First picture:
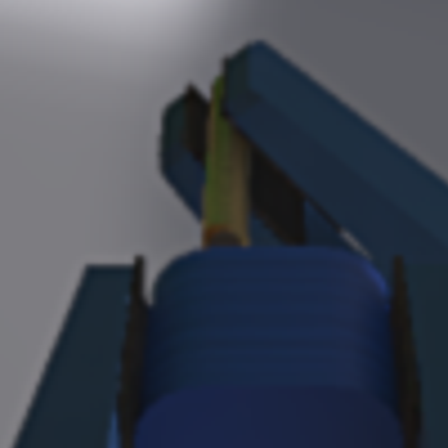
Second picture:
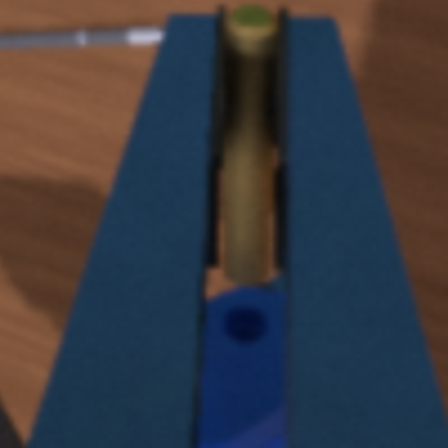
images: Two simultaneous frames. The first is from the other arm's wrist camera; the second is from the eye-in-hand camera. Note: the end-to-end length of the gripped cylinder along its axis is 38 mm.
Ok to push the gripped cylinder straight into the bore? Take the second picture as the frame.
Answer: Yes. It's lined up and straight, so push it straight in.

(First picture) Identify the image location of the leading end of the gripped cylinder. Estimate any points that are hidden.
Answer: (224, 245)

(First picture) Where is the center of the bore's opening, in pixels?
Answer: (222, 289)

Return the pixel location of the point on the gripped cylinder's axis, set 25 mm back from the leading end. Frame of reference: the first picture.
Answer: (229, 136)

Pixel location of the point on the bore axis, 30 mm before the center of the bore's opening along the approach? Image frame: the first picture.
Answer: (228, 150)

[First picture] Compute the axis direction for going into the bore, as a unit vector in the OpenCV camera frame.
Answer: [0.00, 0.53, -0.85]

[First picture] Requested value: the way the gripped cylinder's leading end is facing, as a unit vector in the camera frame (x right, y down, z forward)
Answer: [0.00, 0.53, -0.85]

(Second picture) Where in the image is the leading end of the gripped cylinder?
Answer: (246, 273)

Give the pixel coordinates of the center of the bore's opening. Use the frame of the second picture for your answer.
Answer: (245, 324)

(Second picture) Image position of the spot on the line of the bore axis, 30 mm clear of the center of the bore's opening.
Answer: (249, 138)

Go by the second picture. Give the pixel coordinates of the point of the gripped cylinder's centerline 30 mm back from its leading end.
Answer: (250, 78)

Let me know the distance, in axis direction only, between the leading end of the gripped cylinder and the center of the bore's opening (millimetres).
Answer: 9 mm

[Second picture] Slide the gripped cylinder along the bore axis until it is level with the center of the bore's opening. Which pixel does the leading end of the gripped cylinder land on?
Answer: (245, 323)

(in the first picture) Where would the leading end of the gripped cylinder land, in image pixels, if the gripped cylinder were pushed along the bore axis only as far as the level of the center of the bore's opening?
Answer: (222, 289)
